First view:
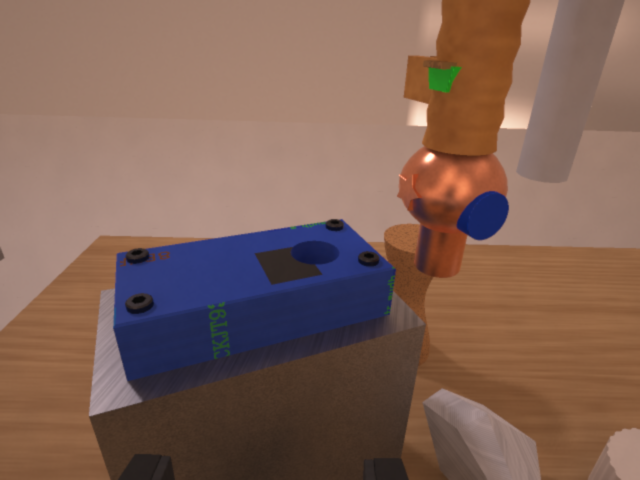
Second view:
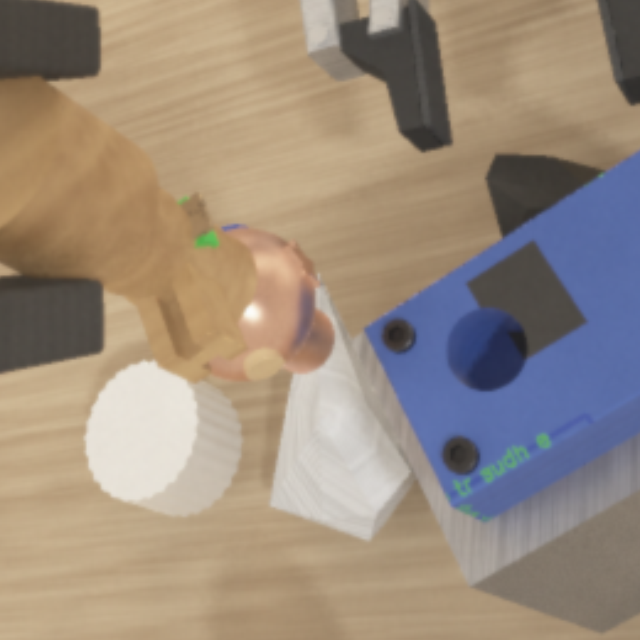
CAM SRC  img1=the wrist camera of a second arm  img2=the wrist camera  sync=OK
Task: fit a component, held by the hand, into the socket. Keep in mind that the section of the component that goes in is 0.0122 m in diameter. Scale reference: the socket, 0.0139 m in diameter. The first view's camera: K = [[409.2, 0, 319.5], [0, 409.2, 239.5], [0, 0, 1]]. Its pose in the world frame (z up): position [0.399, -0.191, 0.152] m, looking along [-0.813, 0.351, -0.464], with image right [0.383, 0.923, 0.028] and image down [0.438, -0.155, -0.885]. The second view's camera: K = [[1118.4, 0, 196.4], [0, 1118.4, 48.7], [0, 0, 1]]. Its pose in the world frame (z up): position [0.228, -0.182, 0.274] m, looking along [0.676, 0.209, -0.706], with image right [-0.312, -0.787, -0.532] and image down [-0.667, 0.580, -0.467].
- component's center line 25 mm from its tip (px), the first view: x=452, y=178
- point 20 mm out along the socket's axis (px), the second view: x=440, y=312
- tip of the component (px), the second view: x=306, y=341
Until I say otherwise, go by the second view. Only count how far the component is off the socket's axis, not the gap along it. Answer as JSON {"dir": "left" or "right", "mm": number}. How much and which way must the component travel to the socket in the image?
{"dir": "right", "mm": 32.9}
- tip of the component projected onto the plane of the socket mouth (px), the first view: x=436, y=267
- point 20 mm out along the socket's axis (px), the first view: x=316, y=185
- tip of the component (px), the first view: x=436, y=266
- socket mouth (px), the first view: x=315, y=252
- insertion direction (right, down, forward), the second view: [0.53, 0.47, 0.71]
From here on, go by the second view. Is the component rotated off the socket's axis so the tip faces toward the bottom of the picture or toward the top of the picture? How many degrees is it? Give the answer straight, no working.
0.5° up
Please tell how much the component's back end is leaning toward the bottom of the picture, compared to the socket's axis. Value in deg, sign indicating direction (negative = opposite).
0.5
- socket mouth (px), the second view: x=486, y=348
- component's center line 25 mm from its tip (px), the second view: x=236, y=299
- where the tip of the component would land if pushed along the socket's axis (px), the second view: x=306, y=341
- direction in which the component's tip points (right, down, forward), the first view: [-0.03, 0.89, 0.46]
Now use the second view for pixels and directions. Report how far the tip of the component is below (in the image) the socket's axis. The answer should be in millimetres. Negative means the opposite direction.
-7.2
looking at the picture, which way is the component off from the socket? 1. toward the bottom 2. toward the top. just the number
2
